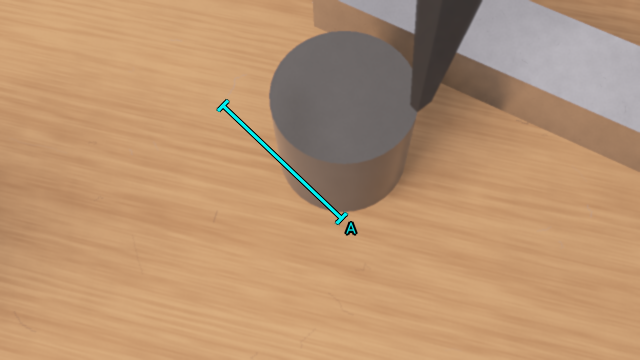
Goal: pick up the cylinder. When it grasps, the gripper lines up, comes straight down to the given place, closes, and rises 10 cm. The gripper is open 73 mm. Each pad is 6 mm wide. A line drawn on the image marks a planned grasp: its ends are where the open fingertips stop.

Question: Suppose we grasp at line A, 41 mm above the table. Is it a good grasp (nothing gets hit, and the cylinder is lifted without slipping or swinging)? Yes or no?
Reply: No
